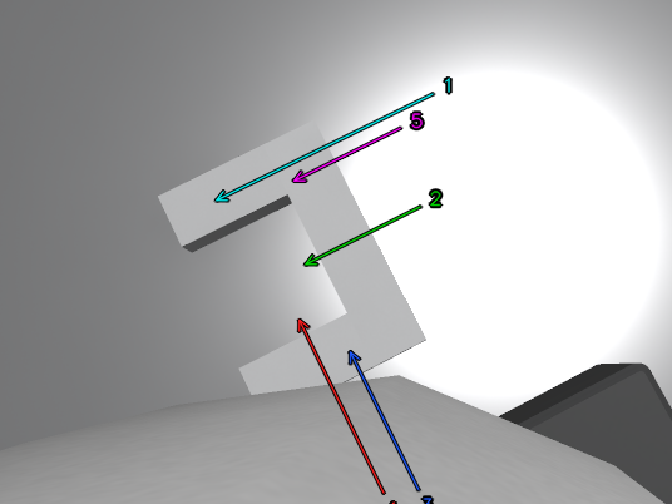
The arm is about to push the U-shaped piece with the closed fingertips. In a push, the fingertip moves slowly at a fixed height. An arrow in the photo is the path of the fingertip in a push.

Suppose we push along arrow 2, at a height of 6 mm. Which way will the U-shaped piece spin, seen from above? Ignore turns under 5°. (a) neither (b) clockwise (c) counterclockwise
a
